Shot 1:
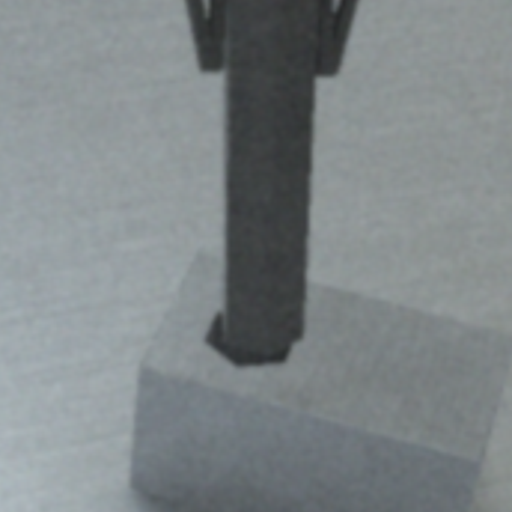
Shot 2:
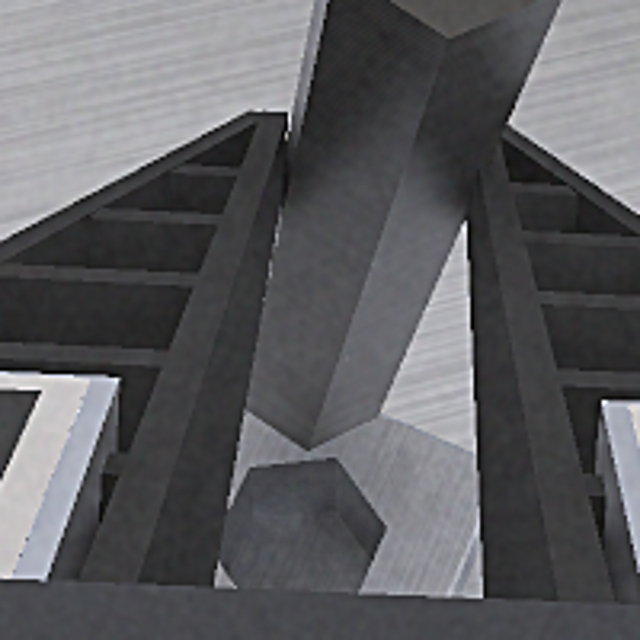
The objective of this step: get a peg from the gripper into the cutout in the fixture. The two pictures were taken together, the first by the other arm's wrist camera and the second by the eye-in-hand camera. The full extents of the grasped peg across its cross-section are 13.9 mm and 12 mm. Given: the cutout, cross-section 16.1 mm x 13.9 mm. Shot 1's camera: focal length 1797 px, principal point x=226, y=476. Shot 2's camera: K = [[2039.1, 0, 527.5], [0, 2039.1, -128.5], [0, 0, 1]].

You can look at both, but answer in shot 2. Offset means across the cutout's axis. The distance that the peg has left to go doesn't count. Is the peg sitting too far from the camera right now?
Yes

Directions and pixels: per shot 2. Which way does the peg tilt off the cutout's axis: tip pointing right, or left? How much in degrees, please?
Left, 5°

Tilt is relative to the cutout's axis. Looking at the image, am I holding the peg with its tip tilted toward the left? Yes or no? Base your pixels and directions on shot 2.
Yes

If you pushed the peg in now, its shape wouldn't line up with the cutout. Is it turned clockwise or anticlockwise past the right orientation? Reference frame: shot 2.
It's turned anticlockwise past it.

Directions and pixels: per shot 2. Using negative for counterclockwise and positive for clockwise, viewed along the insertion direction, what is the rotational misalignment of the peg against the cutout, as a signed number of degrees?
-21°

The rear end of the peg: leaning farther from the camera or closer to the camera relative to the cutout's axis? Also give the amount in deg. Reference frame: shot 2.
Closer, 3°

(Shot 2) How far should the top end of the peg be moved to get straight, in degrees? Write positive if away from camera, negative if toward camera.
+3°
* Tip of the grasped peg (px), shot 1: x=262, y=326
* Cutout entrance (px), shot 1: x=251, y=336
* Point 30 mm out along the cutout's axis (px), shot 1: x=272, y=187
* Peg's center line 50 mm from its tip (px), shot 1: x=270, y=36
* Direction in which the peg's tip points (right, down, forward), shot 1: [-0.01, 0.72, 0.69]
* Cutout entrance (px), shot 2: x=299, y=538
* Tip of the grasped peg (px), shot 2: x=313, y=373
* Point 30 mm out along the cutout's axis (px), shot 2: x=297, y=443
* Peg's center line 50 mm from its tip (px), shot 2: x=375, y=172
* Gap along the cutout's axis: 12.2 mm
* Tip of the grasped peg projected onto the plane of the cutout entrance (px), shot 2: x=313, y=414
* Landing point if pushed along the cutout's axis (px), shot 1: x=254, y=384

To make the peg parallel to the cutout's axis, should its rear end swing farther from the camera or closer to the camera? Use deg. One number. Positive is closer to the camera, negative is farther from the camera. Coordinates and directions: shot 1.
1
